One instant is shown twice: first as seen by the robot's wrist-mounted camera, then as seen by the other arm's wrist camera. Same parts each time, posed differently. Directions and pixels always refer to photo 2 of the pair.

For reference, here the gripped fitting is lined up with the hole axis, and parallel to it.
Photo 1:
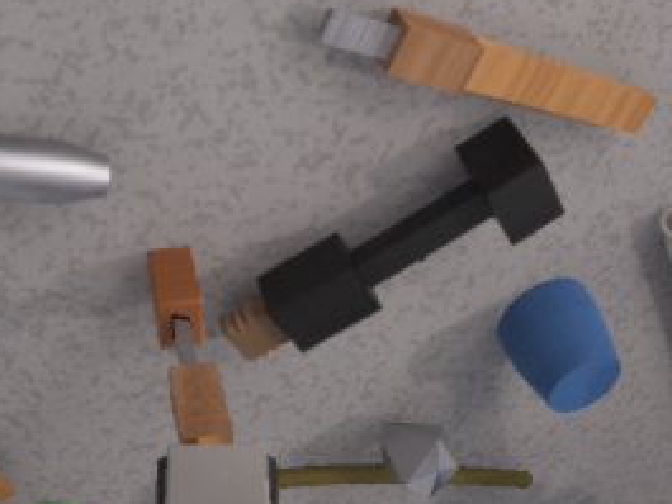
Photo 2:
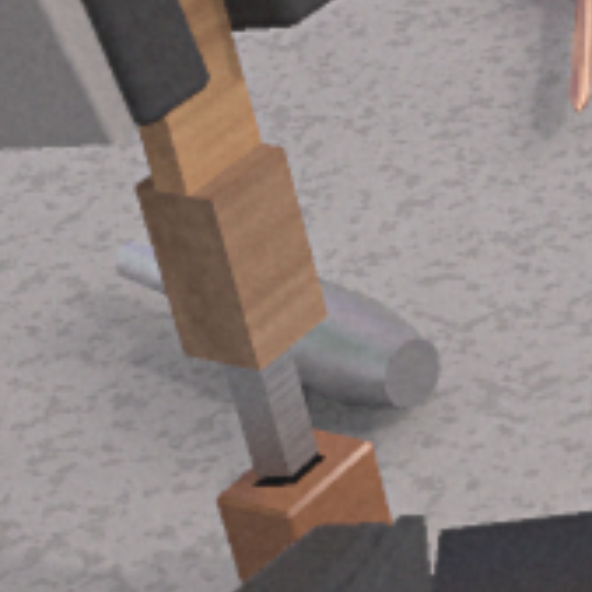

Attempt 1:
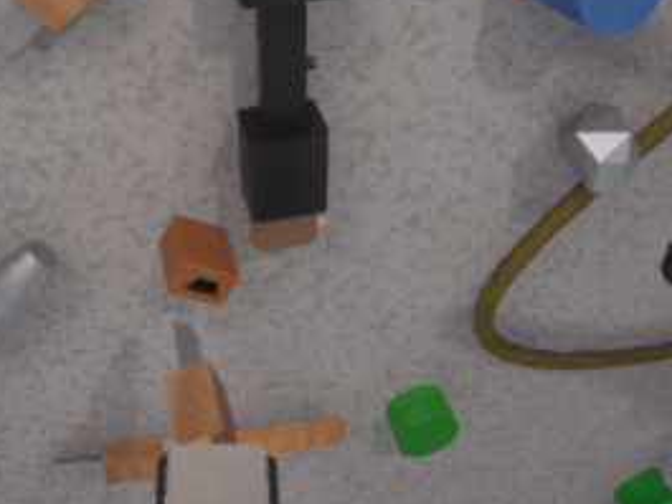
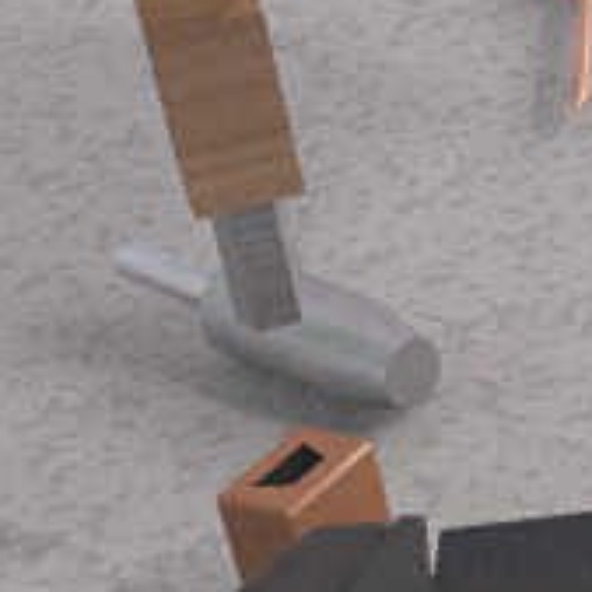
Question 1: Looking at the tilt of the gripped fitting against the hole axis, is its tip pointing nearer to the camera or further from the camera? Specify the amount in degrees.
nearer, 1 deg
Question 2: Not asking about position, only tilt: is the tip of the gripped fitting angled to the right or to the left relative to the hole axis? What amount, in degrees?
left, 1 deg
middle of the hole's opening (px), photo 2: [293, 468]
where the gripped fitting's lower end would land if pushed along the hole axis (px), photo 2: [307, 433]
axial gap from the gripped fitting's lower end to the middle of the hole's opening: 11 mm

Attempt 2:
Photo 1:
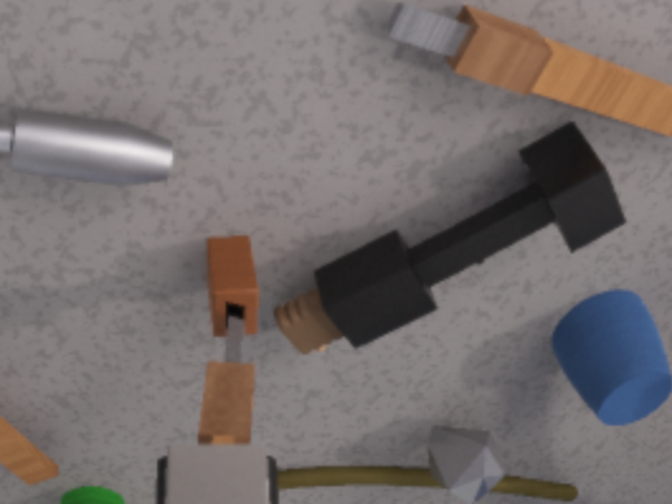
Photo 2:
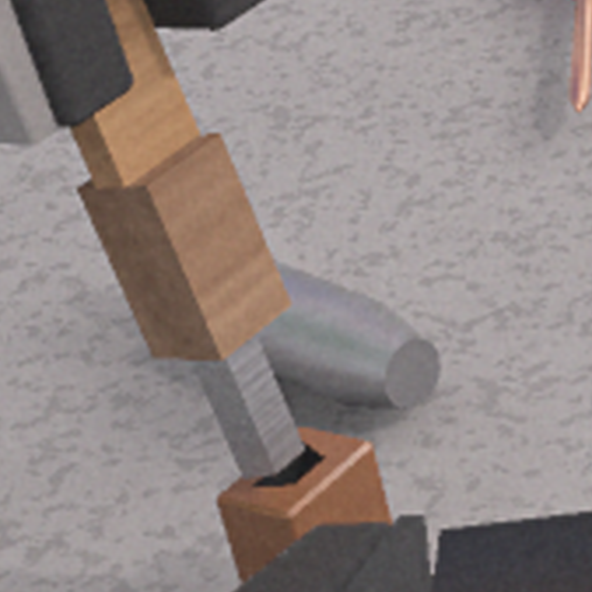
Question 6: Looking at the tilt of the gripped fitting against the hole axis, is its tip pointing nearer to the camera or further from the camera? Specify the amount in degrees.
nearer, 7 deg
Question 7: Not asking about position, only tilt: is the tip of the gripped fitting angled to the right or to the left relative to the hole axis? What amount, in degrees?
right, 7 deg
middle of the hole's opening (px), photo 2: [293, 468]
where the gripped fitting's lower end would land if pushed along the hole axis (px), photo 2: [283, 477]
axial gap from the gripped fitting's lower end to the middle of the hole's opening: 2 mm

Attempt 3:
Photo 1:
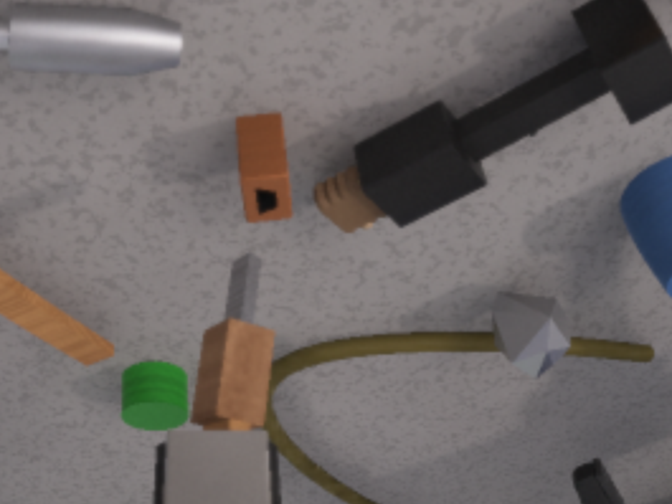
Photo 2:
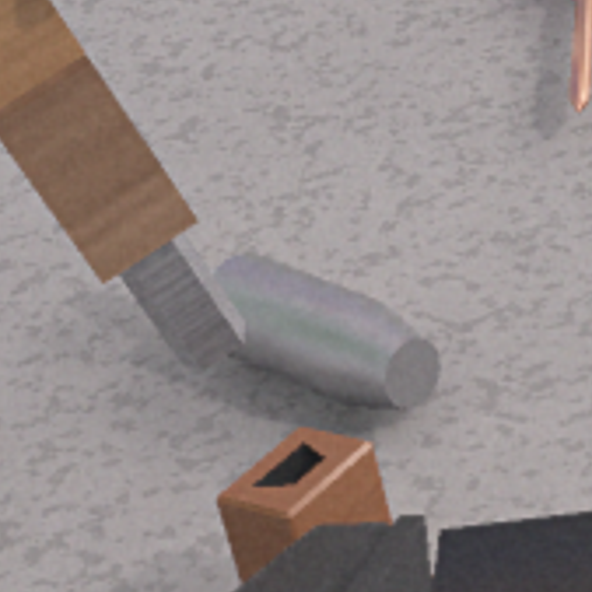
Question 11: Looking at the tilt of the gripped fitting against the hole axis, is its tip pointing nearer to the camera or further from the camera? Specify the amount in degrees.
0 deg
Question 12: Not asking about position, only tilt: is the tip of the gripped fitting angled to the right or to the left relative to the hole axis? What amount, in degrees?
right, 17 deg
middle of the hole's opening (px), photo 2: [293, 468]
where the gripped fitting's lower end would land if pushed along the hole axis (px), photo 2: [252, 464]
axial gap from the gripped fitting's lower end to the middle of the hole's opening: 11 mm
